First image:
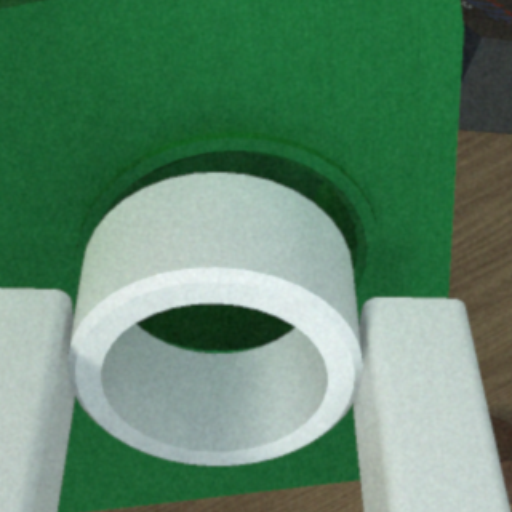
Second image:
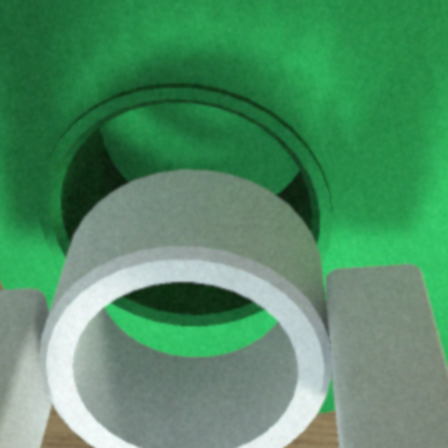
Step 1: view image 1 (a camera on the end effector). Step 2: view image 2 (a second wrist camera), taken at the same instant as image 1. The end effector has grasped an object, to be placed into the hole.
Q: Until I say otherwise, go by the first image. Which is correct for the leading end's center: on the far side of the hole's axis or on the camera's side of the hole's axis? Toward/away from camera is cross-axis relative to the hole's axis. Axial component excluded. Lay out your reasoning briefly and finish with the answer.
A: The first image: leading end at (216, 284), hole at (227, 268)
The second image: leading end at (194, 280), hole at (184, 219)
Let g be the gap along the axis, d the offset away from the first image's camera, and s the offset to the right in the first image
s ≈ -1.6 mm
In the first image it looks 1.9 mm out along the axis: 0.67 g + 0.74 d + 0.01 s = 1.9
In the second image it looks 7.4 mm out along the axis: 0.58 g - 0.76 d + 0.29 s = 7.4
Solving: g = 7.8 mm, d = -4.4 mm
Final answer: Camera's side
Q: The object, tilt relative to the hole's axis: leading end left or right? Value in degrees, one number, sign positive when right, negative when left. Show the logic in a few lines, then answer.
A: Leading end at (216, 284)
10 mm back along its center line: (214, 341)
If it were straight, that would be at (219, 341)
The difference has a component of 4.9 px left
At about 8.37 px/mm, that's 4.9 / 8.37 = 0.6 mm
Its tail end leans asin(0.6 / 10) = 3° that way, so its leading end points right
Final answer: 3
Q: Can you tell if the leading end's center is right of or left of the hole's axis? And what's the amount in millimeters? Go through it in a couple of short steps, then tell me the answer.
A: Leading end at (216, 284), hole at (227, 268)
Gap along the axis ≈ 7.7 mm
Pushed straight in, it lands at (214, 244)
Its miss has a component of 11.9 px left
Scale that way ≈ 7.47 px/mm
Offset = 11.9 / 7.47 = 1.6 mm
Final answer: Left, 1.6 mm
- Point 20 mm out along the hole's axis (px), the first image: (235, 379)
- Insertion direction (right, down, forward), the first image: [-0.01, -0.77, 0.64]
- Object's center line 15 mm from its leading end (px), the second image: (186, 362)
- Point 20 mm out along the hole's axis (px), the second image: (162, 318)
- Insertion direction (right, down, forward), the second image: [0.05, -0.40, 0.92]
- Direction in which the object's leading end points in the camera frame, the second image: [0.00, -0.39, 0.92]
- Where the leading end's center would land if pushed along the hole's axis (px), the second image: (201, 244)
